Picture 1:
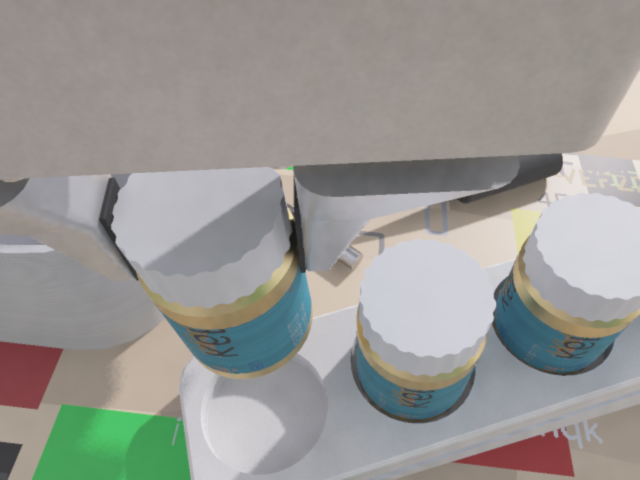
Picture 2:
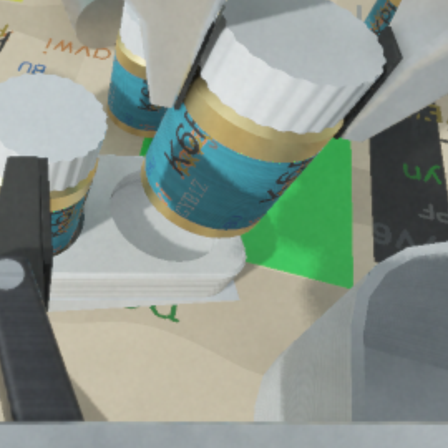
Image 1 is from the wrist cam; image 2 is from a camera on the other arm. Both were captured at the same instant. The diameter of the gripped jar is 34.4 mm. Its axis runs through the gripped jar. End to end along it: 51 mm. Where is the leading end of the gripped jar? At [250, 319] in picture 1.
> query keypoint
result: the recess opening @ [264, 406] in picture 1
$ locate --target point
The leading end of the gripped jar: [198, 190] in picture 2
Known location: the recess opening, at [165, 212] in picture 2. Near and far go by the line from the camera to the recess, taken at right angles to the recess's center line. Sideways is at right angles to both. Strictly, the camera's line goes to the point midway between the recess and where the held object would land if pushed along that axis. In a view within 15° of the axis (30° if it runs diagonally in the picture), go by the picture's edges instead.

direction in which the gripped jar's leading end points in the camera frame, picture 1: [0.08, 0.55, 0.83]
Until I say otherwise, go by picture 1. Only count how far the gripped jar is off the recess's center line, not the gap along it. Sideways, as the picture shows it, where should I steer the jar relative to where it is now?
Further left
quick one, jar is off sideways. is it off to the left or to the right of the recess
to the right
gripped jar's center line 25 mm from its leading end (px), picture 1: [229, 272]
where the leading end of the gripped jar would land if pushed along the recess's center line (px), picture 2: [163, 246]
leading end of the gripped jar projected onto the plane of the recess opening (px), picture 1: [266, 361]
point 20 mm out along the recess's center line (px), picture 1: [252, 383]
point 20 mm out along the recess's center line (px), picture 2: [187, 174]
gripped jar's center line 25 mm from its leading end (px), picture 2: [241, 125]
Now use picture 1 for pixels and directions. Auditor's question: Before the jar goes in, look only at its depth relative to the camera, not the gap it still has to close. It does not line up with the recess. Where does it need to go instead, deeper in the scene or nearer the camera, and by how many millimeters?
Nearer the camera, 12.8 mm
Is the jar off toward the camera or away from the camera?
away from the camera
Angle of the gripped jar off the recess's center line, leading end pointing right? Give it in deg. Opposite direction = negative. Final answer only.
1
